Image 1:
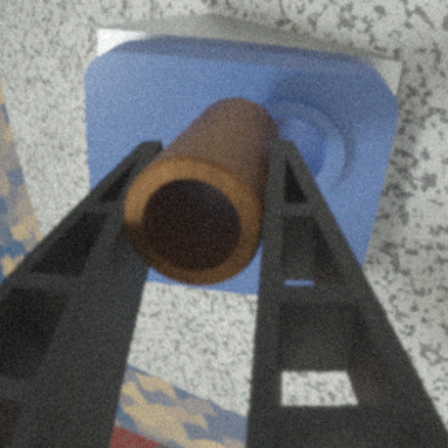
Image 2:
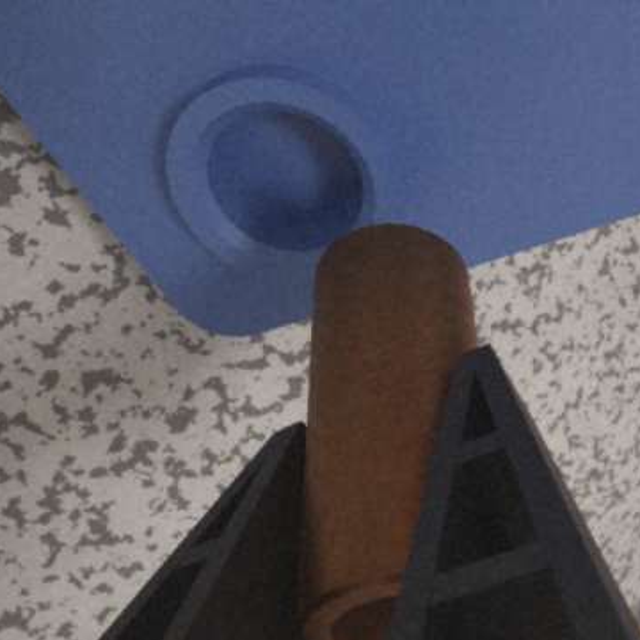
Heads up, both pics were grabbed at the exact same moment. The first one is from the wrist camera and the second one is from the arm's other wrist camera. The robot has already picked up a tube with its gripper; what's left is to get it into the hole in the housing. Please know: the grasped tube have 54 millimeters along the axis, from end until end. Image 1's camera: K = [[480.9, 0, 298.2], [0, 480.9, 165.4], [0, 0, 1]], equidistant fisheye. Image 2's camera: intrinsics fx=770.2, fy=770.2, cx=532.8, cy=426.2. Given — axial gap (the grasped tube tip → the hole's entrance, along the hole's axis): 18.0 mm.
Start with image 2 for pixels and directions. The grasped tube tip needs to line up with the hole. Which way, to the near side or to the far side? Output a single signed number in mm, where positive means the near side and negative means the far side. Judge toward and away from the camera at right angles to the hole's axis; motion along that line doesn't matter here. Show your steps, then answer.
Image 2: leading end at [393, 286], hole at [284, 191]
Image 1: leading end at [235, 139], hole at [287, 156]
Let g be the gap along the axis, d the offset away from image 2's camera, and s the offset to the right in image 2
s ≈ 18.5 mm
In image 2 it looks 7.1 mm out along the axis: 0.5 g + 0.86 d - 0.12 s = 7.1
In image 1 it looks -3.8 mm out along the axis: 0.42 g - 0.68 d - 0.6 s = -3.8
Solving: g = 18.0 mm, d = 0.4 mm
=> 0.4
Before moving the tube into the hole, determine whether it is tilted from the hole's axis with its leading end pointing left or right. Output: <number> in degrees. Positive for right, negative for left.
-6
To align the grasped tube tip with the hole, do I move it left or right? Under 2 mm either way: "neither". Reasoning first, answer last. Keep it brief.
Leading end at [393, 286], hole at [284, 191]
Gap along the axis ≈ 18.0 mm
Pushed straight in, it lands at [399, 224]
Its miss has a component of 118.9 px right
Scale that way ≈ 6.42 px/mm
Offset = 118.9 / 6.42 = 18.5 mm
=> left
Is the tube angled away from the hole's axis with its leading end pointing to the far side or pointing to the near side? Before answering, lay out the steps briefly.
Leading end at [393, 286]
30 mm back along its center line: [400, 446]
If it were straight, that would be at [379, 426]
The difference has a component of 17.0 px to the far side
At about 5.72 px/mm, that's 17.0 / 5.72 = 3.0 mm
Its rear end leans asin(3.0 / 30) = 6° that way, so its leading end points to the near side
=> near side
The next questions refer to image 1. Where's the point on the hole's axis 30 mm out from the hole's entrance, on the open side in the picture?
[284, 206]
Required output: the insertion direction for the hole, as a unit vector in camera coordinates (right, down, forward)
[0.00, -0.44, 0.90]
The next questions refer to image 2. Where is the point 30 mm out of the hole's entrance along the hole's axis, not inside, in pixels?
[249, 302]
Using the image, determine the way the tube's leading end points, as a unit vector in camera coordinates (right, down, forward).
[-0.14, -0.78, 0.61]
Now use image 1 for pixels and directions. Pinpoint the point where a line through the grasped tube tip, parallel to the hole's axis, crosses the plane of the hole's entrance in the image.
[243, 116]
